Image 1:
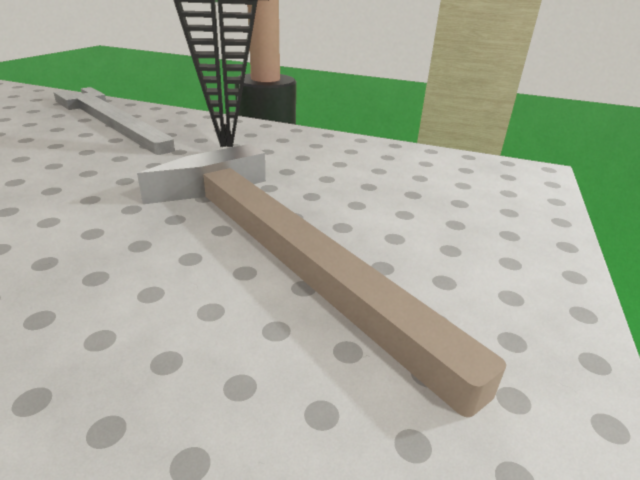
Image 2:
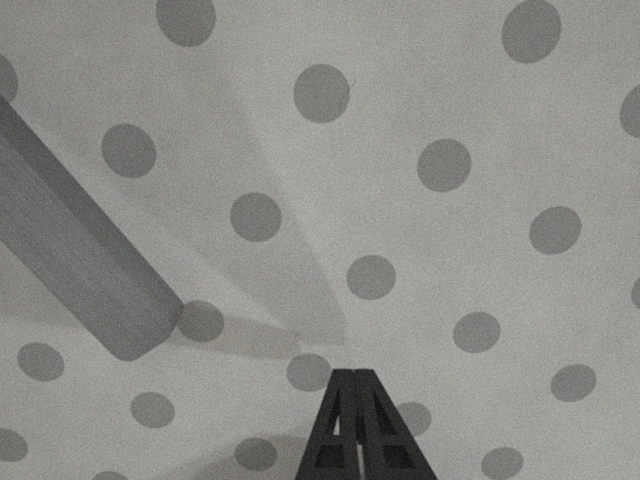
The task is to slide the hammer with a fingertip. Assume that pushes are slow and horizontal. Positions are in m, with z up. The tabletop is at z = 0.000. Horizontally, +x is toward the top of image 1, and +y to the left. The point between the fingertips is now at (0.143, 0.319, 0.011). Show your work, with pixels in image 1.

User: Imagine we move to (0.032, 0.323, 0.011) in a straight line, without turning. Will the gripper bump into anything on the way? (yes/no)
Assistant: Path of the gripper's tip: (226, 145) to (194, 196)
Height above the table: 0.011 m to 0.011 m
After 0.045 m, a finger hits the hammer at (224, 148).
Answer: yes
